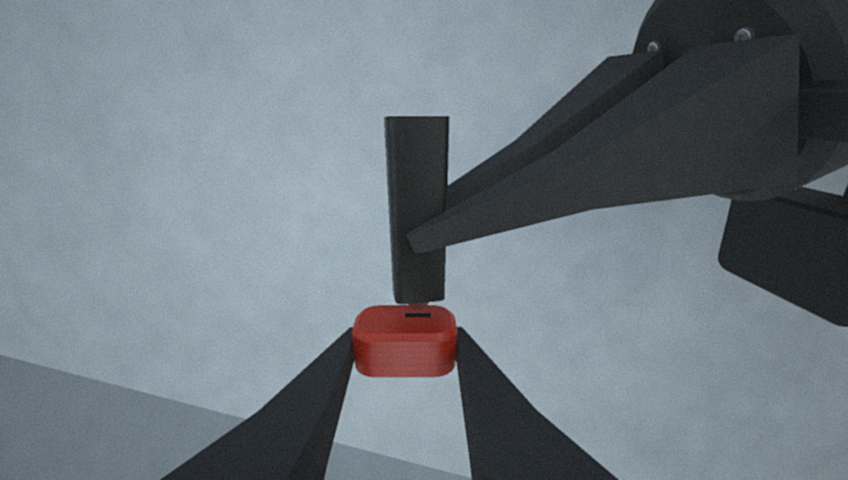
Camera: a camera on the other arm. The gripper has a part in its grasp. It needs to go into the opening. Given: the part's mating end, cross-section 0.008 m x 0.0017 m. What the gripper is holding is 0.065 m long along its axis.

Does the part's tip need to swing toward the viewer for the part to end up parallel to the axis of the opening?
No
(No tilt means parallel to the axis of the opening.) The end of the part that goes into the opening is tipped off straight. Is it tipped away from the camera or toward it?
toward
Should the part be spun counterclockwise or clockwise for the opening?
Clockwise
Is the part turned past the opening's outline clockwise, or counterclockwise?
counterclockwise
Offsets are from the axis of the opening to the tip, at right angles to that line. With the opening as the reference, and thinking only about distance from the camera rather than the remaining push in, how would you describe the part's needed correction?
Closer to the camera
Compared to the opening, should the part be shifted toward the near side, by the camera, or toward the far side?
Toward the near side, 1.7 mm.
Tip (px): (418, 309)
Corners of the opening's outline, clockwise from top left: (405, 313), (431, 313), (431, 317), (404, 317)
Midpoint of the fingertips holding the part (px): (406, 235)
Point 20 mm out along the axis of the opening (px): (417, 263)
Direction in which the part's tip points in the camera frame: [0.01, 0.96, 0.27]
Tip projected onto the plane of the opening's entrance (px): (418, 312)
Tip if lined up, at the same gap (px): (418, 312)
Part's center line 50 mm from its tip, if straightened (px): (417, 167)
